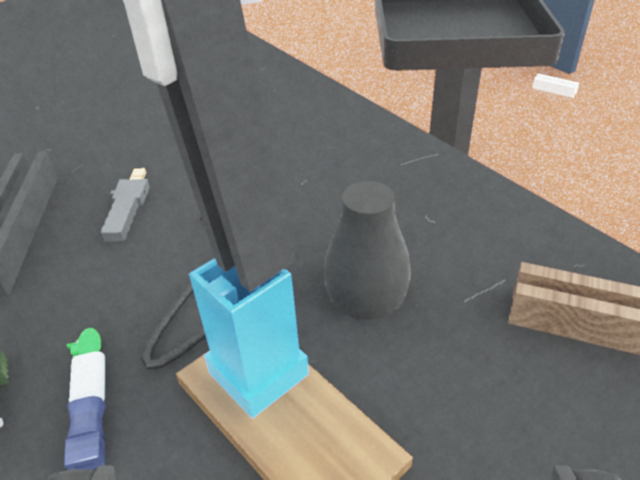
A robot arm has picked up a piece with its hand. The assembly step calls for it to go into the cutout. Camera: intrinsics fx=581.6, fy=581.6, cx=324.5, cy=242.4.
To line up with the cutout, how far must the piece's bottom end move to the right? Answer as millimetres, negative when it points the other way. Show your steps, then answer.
Tip at (256, 263), cutout at (239, 273)
Gap along the axis ≈ 2.9 mm
Pushed straight in, it lands at (257, 269)
Its miss has a component of 17.9 px to the right
Scale that way ≈ 3.11 px/mm
Offset = 17.9 / 3.11 = 5.8 mm
Final answer: -5.8
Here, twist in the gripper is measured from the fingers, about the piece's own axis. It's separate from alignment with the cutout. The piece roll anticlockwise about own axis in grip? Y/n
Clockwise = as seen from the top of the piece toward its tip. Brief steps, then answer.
Across its tip, its midline runs from (233, 278) to (277, 248)
Square in the fingers, that would run from (236, 280) to (274, 246)
So it's rolled about 11° clockwise
Final answer: no
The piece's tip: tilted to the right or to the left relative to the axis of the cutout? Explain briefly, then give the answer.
Tip at (256, 263)
50 mm back along its center line: (218, 126)
If it were straight, that would be at (234, 128)
The difference has a component of 15.0 px to the left
At about 3.8 px/mm, that's 15.0 / 3.8 = 3.9 mm
Its top leans asin(3.9 / 50) = 4° that way, so its tip points to the right
Final answer: right
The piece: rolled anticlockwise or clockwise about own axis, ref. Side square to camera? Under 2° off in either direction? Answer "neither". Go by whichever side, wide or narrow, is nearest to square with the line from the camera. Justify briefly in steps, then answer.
Across its tip, its midline runs from (233, 278) to (277, 248)
Square to the camera, that would run from (228, 270) to (283, 255)
So it's rolled about 27° anticlockwise
Final answer: anticlockwise
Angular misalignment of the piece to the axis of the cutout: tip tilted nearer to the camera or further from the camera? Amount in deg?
nearer, 3°
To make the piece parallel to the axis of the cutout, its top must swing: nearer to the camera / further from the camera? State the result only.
nearer
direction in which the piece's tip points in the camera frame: [0.12, 0.75, 0.65]
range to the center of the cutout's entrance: 19.1 cm
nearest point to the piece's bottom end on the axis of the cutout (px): (238, 266)
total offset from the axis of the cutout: 5.8 mm
